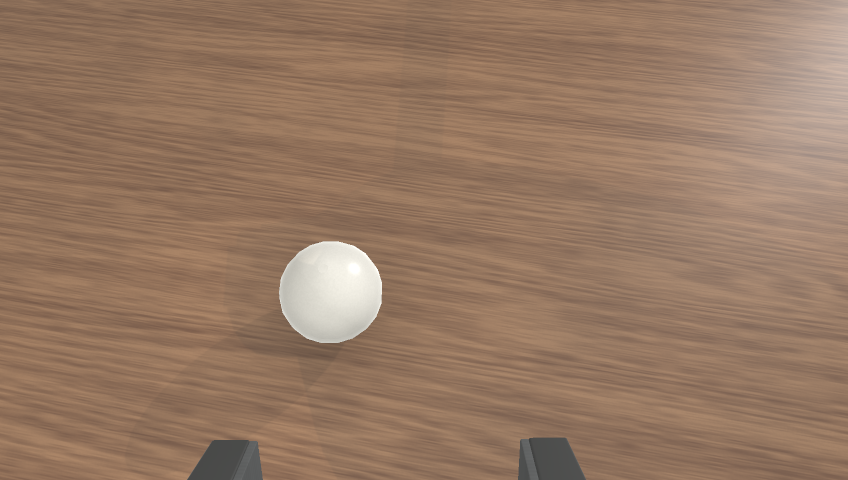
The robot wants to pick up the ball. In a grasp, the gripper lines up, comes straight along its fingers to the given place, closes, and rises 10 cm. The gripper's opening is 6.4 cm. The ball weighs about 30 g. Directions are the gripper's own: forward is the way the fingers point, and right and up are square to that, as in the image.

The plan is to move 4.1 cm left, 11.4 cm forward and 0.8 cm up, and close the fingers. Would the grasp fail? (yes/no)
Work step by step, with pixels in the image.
Open fingertips: [237, 268] and [384, 266]
Their height above the table: 3.7 cm
Way in: clear.
The fingers overlap it by 1.7 cm from their tips.
Width at the pads: 4.2 cm
Once gripped, the pads press on it about 20° from head-on.
Weight: about 30 g
Center of mass: [331, 291]
The pads can hold that.
Answer: no

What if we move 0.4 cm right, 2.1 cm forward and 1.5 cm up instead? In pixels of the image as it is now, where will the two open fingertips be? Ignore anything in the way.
[291, 373] and [523, 371]

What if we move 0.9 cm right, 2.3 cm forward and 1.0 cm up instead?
[311, 382] and [537, 380]
